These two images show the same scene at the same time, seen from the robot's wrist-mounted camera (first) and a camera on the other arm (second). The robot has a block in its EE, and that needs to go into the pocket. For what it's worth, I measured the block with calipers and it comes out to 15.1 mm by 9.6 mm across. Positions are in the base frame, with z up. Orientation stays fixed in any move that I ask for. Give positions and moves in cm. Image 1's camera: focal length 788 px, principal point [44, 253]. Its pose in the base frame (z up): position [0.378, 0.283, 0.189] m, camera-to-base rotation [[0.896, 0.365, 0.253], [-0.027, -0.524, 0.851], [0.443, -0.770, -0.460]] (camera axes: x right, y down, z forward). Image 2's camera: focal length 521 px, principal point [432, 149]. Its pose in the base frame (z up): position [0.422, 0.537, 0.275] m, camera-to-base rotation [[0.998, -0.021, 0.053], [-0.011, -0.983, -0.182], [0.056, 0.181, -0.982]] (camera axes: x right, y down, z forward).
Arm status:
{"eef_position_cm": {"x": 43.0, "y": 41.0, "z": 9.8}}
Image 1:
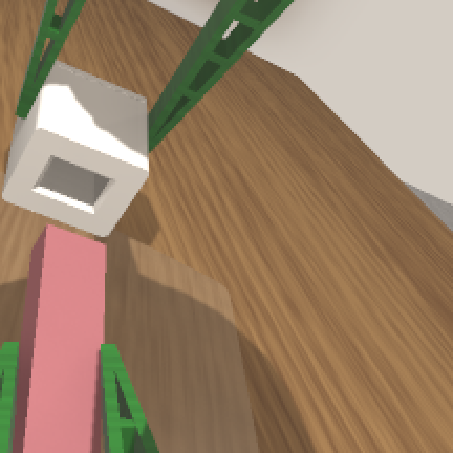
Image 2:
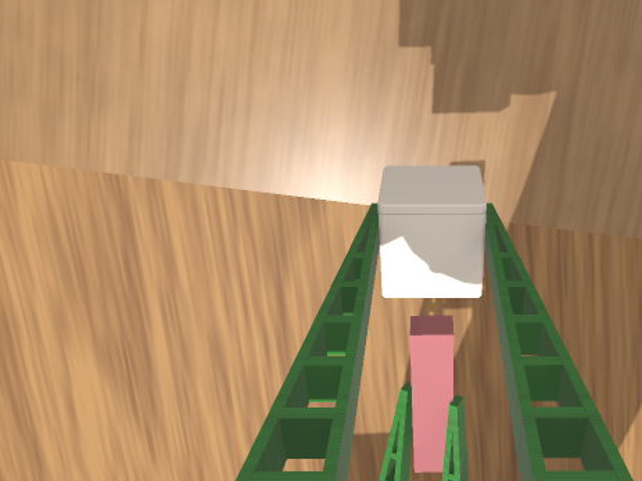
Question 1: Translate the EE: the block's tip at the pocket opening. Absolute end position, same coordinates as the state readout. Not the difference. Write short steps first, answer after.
Now at {"x": 43.0, "y": 41.0, "z": 9.8}
Move by {"x": 0.0, "y": 2.2, "z": 0.6}
x: 43.0 + 0.0 = 43.0
y: 41.0 + 2.2 = 43.2
z: 9.8 + 0.6 = 10.4
=> {"x": 43.0, "y": 43.2, "z": 10.4}
